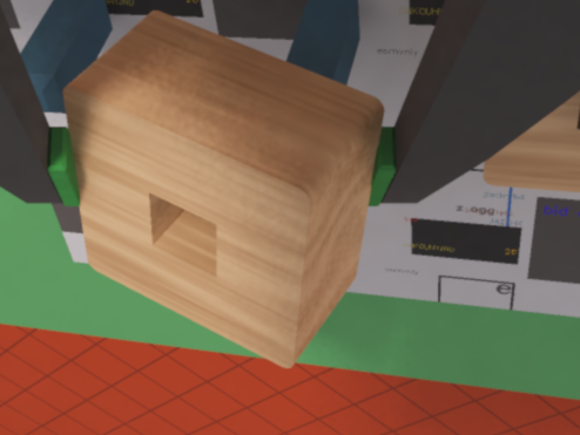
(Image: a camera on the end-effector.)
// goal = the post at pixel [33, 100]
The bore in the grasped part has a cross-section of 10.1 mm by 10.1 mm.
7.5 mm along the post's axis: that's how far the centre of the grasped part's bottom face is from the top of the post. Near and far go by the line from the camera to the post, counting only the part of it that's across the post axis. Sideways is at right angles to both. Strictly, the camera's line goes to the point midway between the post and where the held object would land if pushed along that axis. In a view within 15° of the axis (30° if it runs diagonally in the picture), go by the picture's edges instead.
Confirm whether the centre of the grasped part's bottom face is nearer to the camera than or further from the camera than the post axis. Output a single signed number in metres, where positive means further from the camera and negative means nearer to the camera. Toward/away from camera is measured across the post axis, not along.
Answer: -0.0186
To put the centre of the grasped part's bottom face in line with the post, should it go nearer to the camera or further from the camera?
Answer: Further
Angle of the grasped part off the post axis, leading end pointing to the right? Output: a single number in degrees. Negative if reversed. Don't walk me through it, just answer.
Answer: +16.5
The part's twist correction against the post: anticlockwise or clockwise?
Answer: The twist correction is anticlockwise.
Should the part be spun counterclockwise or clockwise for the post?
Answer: Counterclockwise
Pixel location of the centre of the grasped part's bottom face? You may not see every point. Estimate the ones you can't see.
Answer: (258, 151)
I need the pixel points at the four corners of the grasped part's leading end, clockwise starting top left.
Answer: (149, 5), (387, 99), (355, 282), (160, 190)
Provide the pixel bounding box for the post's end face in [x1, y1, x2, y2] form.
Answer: [17, 89, 49, 111]
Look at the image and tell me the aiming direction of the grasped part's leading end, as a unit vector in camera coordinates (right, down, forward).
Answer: [0.54, -0.64, 0.55]
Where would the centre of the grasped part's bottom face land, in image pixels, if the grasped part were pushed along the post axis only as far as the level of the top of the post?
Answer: (270, 115)
